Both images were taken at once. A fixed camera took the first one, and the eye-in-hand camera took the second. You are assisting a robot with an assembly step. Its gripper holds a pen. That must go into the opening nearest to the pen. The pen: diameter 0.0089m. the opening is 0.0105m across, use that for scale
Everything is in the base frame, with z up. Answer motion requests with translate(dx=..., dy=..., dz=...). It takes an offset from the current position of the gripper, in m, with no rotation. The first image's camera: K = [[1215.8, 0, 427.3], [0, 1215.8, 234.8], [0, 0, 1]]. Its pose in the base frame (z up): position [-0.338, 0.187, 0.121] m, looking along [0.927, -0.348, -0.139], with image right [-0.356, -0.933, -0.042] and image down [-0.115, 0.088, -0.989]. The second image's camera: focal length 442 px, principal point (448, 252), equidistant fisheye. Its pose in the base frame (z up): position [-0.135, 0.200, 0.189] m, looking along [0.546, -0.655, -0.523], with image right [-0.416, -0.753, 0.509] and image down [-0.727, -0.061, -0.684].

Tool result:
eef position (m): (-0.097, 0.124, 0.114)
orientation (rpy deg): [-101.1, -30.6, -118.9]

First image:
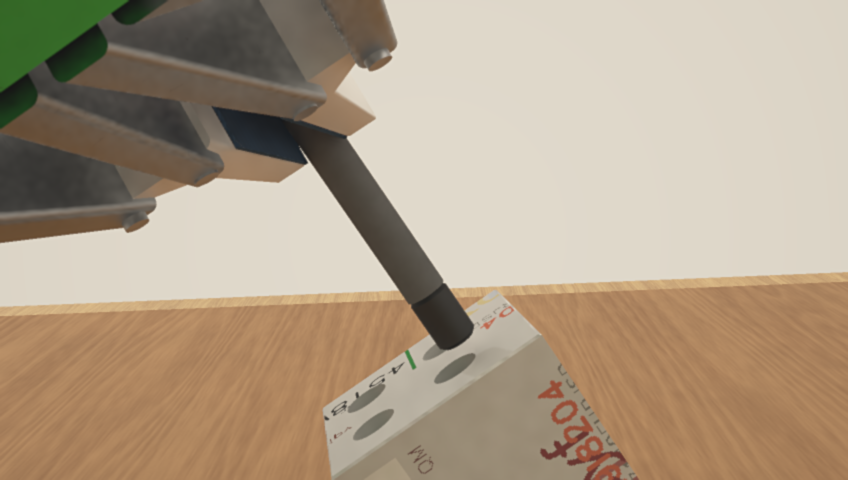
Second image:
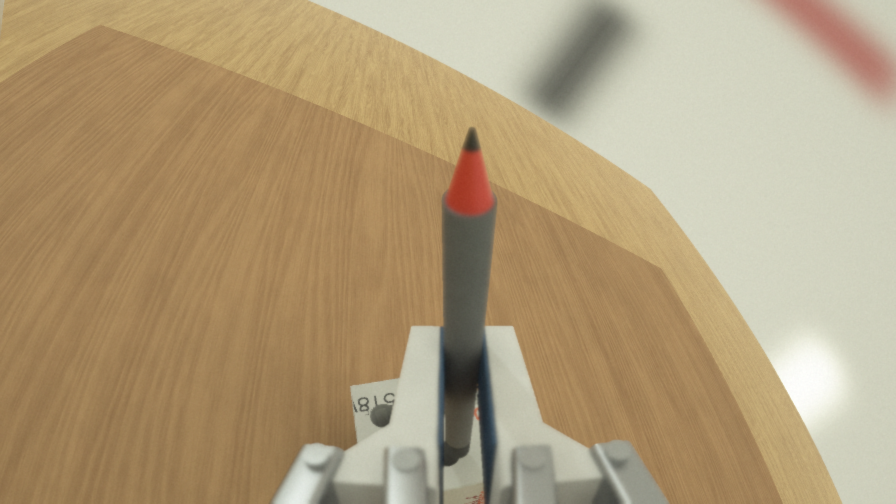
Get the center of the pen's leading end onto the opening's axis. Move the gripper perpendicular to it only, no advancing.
translate(dx=0.001, dy=0.003, dz=-0.002)
